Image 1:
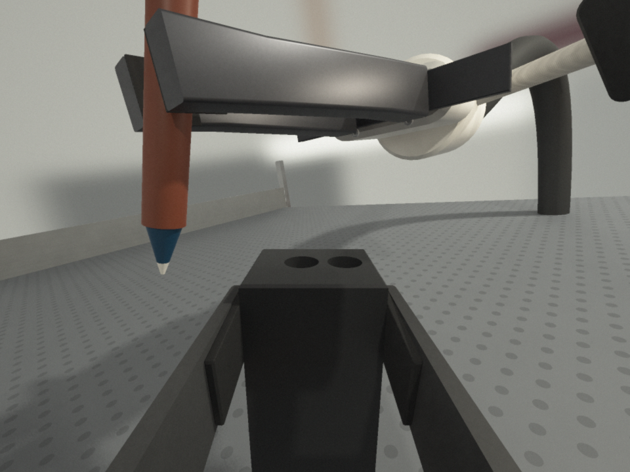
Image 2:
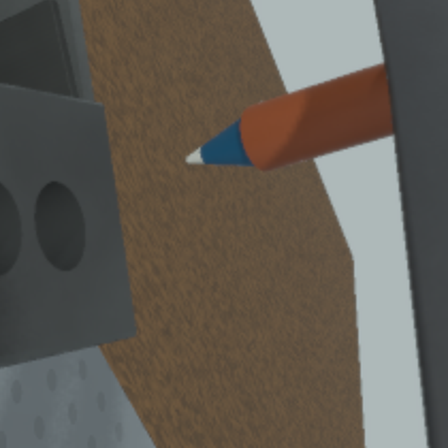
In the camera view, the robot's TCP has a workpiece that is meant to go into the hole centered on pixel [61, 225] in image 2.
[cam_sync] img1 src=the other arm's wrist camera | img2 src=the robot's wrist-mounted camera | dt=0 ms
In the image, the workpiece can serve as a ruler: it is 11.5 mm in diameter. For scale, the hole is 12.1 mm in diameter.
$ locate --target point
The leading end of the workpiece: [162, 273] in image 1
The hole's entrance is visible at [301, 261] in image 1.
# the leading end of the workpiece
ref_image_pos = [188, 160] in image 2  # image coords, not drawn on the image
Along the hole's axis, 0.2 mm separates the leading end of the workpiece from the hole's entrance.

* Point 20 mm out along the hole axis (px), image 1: [300, 204]
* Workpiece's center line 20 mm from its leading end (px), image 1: [165, 209]
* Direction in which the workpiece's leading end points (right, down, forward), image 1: [-0.16, 0.96, 0.22]
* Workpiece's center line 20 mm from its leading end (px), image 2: [280, 131]
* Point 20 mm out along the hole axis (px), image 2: [186, 190]
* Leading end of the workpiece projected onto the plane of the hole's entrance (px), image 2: [187, 160]
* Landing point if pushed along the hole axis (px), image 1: [162, 274]
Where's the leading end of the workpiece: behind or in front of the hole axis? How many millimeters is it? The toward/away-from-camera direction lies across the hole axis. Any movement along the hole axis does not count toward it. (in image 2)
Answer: 43.4 mm behind
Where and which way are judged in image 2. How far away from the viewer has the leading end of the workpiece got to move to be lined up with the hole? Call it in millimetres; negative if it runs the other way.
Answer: -43.4
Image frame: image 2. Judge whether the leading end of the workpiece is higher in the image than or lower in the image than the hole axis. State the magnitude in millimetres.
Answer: 4.2 mm higher
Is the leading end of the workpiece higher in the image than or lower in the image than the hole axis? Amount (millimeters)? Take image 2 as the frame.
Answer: 4.2 mm higher
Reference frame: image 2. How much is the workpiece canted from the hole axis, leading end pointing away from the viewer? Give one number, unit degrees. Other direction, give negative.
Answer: +9
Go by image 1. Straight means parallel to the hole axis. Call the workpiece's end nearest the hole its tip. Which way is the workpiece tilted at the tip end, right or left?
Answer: Left
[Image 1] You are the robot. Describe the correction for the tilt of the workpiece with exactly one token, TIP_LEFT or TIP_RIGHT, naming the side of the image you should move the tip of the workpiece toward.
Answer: TIP_RIGHT
